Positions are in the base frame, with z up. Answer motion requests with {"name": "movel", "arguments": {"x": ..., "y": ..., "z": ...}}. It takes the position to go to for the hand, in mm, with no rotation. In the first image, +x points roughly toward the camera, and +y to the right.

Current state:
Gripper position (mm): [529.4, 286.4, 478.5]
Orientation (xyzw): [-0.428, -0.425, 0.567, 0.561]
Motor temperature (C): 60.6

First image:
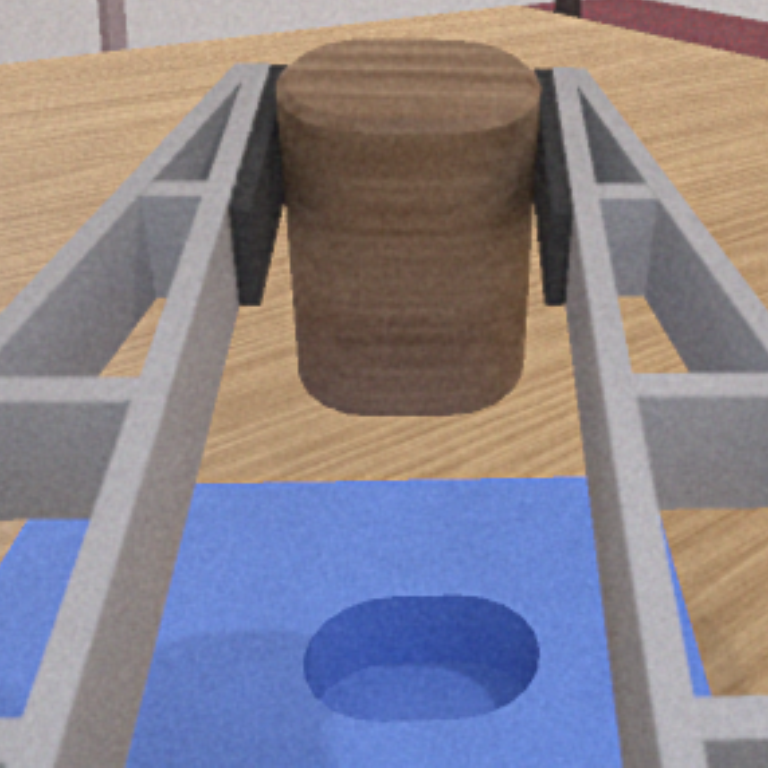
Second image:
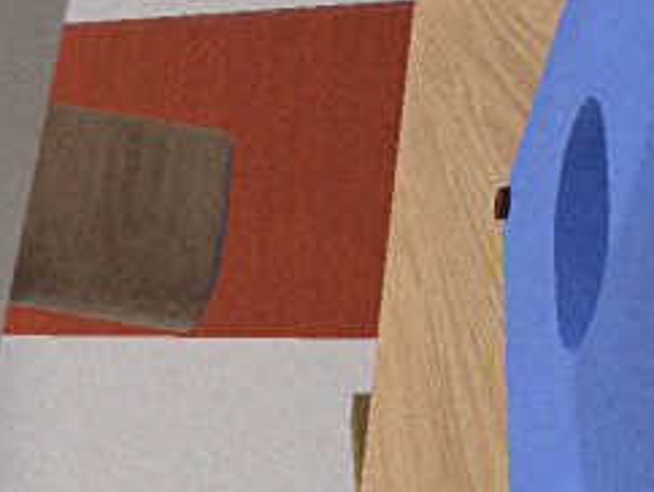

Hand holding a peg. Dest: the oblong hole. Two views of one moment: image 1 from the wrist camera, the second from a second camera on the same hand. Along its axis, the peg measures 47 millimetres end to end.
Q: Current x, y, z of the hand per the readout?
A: [529.4, 286.4, 478.5]
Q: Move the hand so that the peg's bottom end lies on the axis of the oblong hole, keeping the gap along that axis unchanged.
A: {"name": "movel", "arguments": {"x": 528.4, "y": 287.7, "z": 478.5}}
